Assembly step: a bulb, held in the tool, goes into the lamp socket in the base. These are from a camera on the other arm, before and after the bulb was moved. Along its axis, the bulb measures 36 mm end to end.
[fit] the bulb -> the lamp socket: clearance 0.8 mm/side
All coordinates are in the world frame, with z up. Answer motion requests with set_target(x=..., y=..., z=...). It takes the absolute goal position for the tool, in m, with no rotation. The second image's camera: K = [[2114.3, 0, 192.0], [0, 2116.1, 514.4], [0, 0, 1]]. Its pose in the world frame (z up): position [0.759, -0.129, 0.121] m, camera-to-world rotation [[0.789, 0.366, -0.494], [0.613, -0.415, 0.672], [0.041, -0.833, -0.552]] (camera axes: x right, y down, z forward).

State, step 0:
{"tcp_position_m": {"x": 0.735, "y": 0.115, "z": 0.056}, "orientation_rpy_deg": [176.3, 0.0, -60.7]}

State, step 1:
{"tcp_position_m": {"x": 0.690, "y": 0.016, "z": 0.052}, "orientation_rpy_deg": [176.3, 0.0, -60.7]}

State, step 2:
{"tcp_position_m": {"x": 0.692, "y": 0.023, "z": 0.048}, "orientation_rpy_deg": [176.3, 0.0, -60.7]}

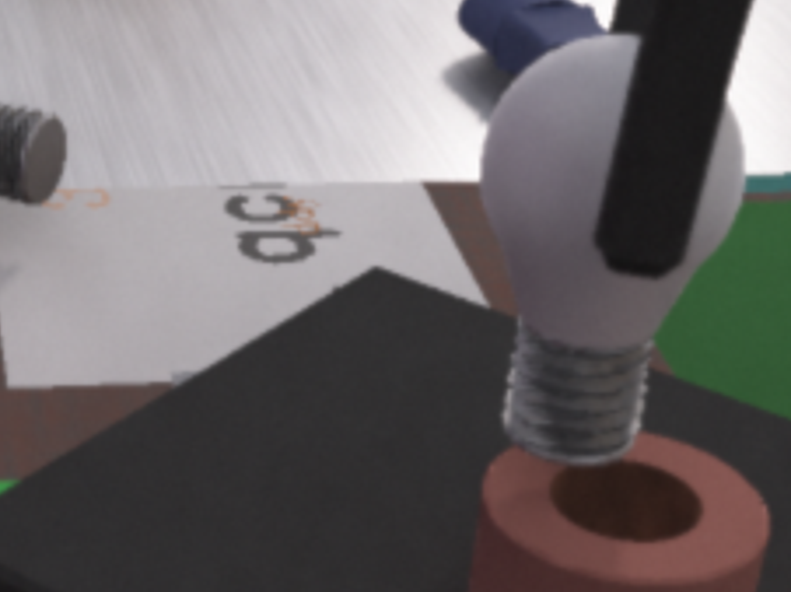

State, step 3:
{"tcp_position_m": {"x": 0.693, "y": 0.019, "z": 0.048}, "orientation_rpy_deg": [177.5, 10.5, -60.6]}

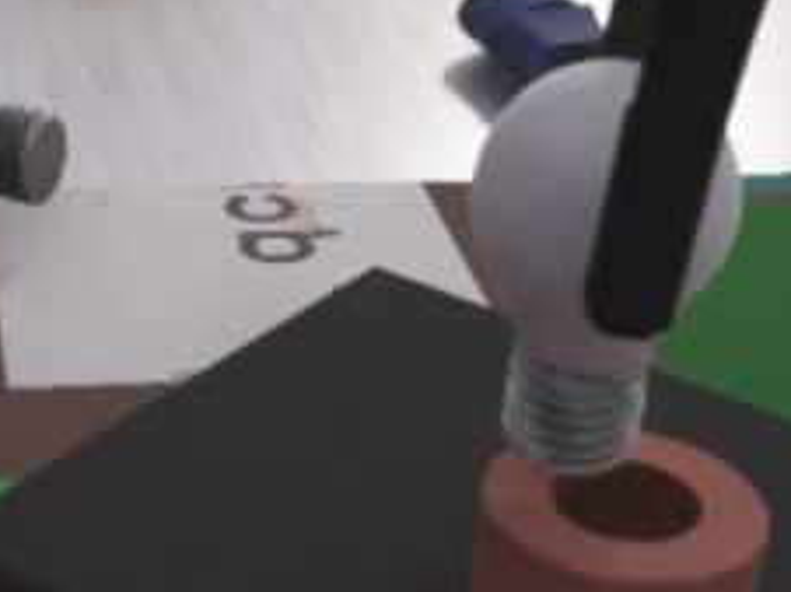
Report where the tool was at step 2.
{"x": 0.692, "y": 0.023, "z": 0.048}
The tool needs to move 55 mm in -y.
set_target(x=0.693, y=-0.036, z=0.048)
